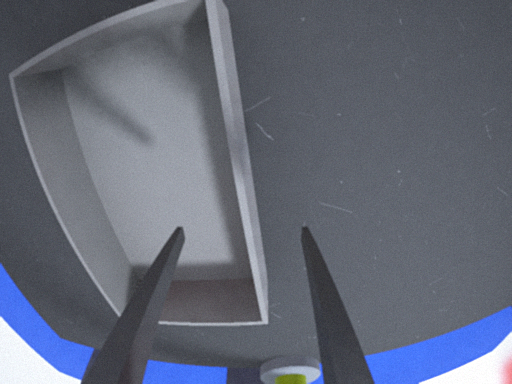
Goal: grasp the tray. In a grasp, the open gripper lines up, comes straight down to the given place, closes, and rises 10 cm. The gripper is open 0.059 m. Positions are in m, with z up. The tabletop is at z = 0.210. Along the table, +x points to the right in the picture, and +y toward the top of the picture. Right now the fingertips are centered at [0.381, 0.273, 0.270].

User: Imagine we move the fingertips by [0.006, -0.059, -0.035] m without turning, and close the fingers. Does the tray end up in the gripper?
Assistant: Yes
